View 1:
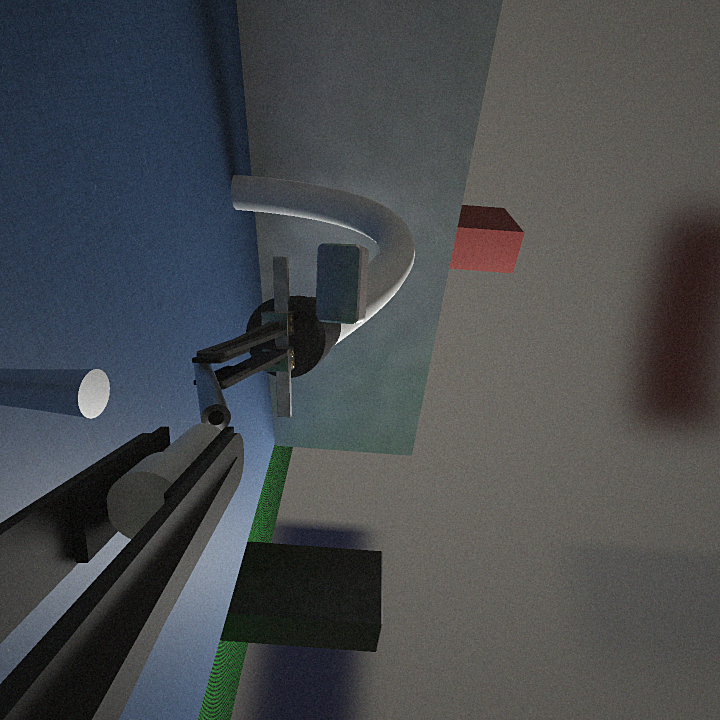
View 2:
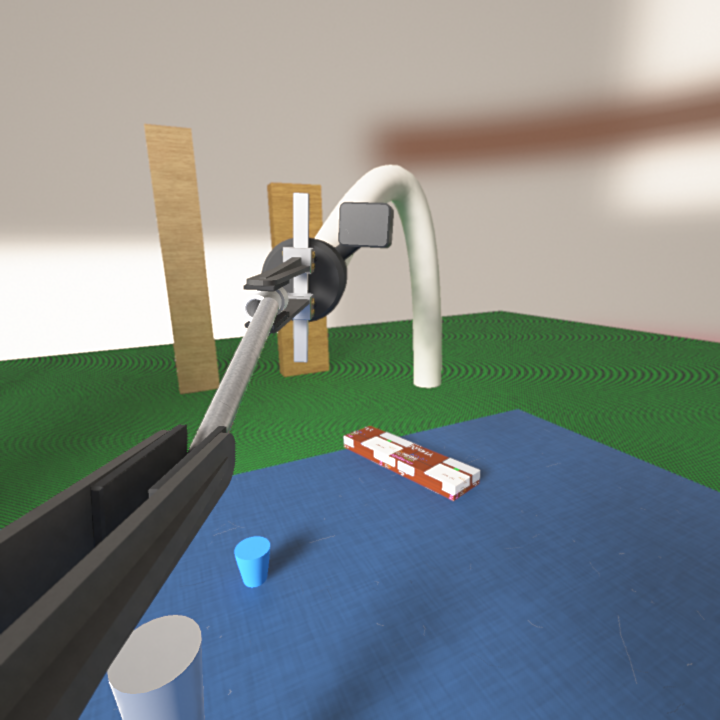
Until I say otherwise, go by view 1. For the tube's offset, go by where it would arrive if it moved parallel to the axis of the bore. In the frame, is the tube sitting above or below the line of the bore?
Above

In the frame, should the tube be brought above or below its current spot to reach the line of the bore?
Below

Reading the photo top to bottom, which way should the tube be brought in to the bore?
Toward the bottom

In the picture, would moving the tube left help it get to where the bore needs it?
Yes

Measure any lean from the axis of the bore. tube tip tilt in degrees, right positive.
22

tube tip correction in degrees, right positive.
-22

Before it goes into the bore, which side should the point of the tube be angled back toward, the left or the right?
It should be angled back toward the left.
